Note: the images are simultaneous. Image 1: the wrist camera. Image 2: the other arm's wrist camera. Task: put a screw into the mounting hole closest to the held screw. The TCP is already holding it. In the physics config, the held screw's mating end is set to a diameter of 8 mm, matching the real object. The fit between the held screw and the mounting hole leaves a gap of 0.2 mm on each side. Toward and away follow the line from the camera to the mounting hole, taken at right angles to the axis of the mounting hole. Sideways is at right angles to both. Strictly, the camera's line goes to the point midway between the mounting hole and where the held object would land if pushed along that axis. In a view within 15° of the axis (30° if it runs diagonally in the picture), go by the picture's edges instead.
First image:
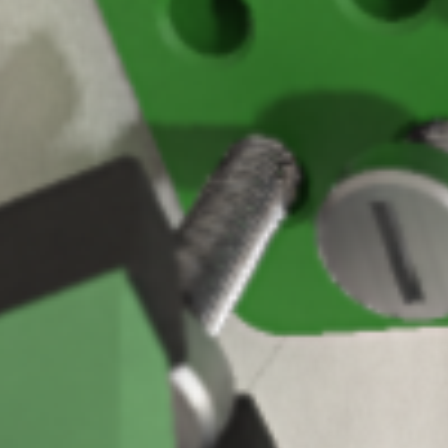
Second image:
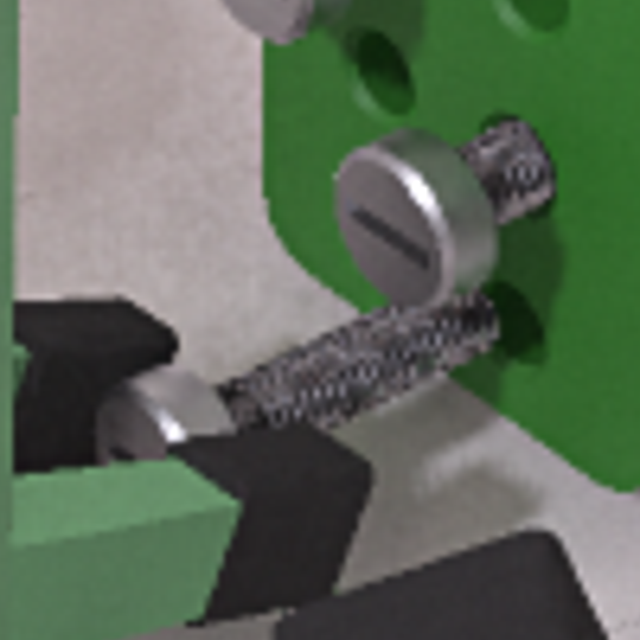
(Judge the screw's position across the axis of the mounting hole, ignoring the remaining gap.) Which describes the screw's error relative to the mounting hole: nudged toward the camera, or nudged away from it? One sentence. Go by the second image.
It's nudged away from the camera.
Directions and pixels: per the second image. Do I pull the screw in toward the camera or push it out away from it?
Pull it in toward the camera, 1.0 mm.
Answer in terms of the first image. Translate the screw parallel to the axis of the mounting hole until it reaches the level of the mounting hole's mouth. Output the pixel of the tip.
[269, 159]
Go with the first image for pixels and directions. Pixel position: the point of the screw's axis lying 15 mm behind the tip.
[213, 252]
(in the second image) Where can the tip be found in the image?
[470, 310]
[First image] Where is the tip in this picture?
[262, 170]
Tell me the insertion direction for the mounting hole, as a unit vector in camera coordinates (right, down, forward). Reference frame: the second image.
[0.77, -0.34, 0.54]
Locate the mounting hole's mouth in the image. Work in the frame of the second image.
[508, 328]
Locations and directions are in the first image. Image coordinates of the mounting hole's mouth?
[267, 187]
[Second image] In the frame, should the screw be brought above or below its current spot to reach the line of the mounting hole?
Below
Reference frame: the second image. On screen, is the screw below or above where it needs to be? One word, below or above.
above
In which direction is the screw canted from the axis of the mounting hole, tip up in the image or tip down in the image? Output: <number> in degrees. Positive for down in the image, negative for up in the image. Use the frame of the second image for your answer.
2
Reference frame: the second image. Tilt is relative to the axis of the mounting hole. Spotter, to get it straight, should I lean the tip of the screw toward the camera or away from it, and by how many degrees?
Toward the camera, 2°
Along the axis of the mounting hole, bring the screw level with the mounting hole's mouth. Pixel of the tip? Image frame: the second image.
[486, 301]
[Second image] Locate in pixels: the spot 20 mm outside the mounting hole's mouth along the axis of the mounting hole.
[343, 422]
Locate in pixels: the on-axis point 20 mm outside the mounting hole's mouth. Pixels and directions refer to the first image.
[191, 301]
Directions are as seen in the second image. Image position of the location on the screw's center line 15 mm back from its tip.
[347, 372]
